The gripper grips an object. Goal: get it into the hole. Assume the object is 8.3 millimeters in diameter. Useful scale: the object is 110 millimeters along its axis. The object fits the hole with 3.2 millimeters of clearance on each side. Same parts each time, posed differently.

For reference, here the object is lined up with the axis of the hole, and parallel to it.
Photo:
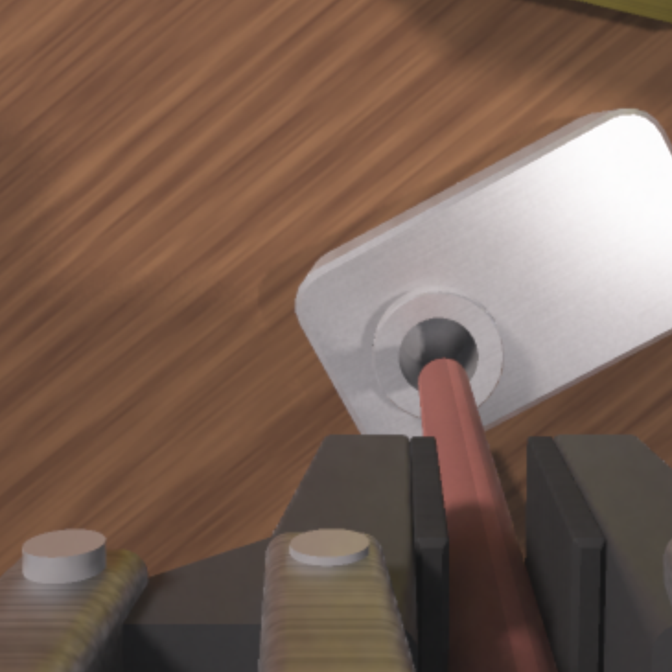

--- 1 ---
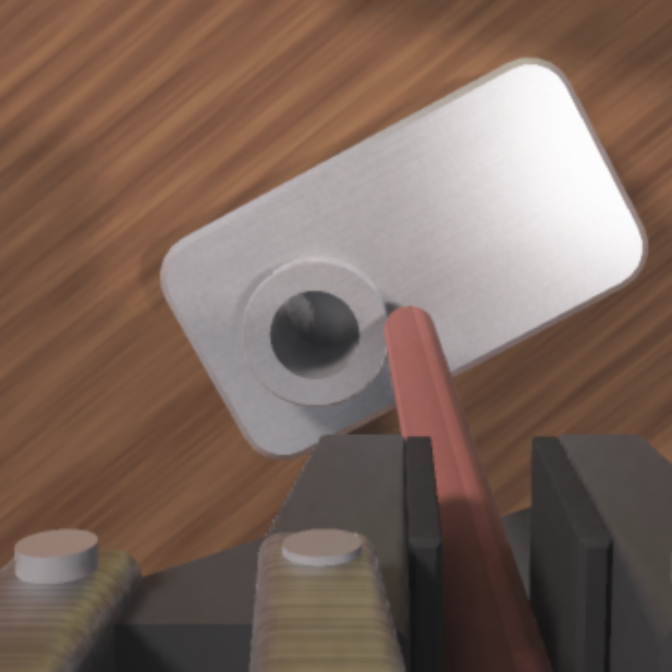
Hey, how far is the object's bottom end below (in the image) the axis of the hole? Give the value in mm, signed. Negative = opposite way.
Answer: -1
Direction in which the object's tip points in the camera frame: [-0.07, -0.23, 0.97]

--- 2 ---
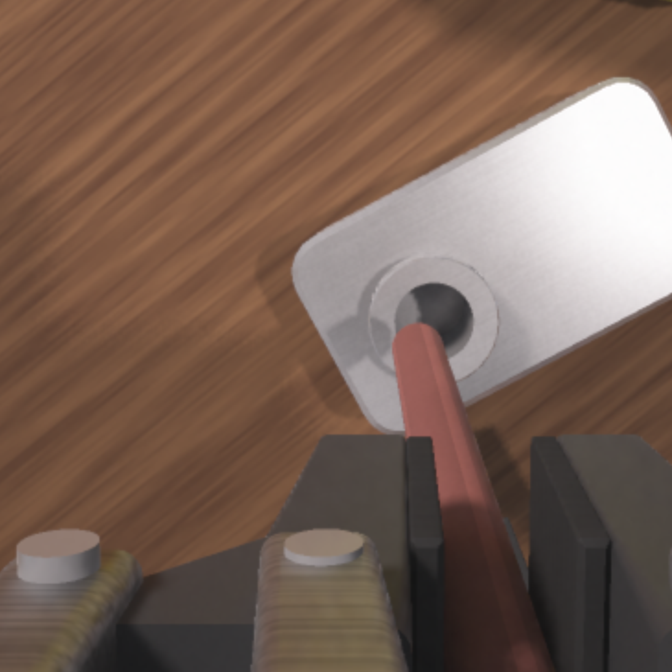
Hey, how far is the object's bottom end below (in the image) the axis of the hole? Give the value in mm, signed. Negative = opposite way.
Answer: 1
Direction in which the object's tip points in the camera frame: [-0.06, -0.19, 0.98]

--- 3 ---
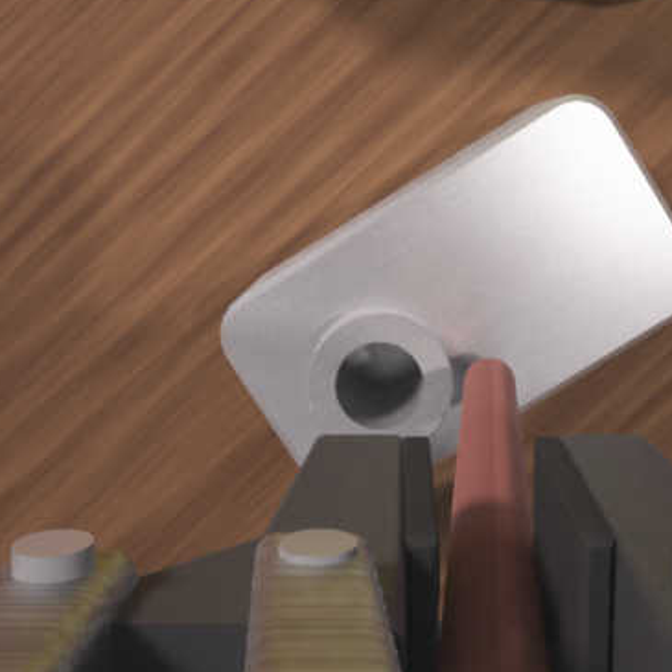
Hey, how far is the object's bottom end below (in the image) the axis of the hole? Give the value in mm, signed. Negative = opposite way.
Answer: -1
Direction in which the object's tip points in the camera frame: [0.07, -0.12, 0.99]

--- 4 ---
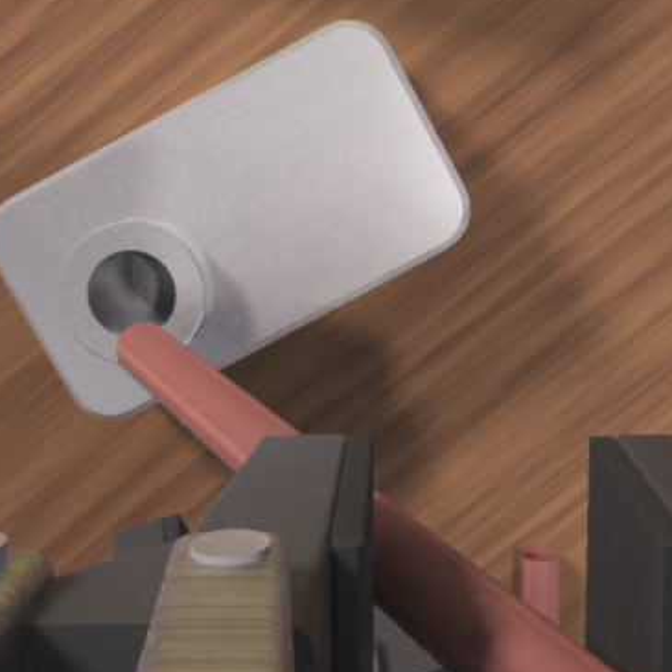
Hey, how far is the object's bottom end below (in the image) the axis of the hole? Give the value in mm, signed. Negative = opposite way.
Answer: 6
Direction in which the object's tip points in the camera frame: [-0.50, -0.20, 0.84]
